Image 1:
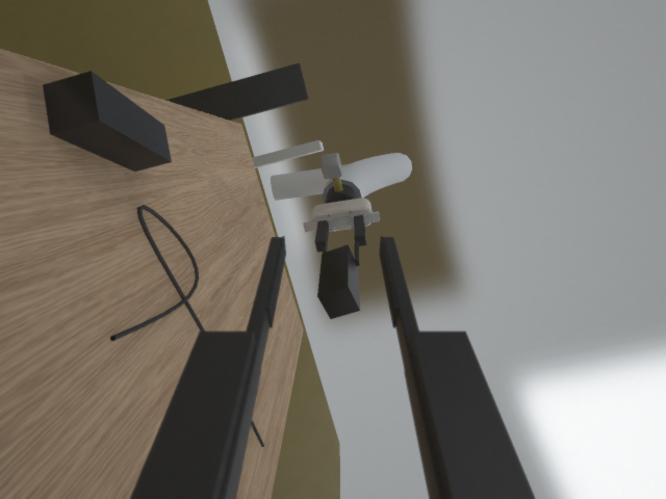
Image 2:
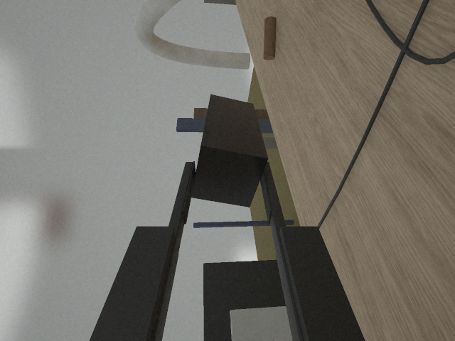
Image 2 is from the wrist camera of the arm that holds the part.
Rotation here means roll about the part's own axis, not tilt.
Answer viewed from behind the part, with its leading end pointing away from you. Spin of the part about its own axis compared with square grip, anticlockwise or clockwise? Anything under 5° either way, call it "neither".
clockwise
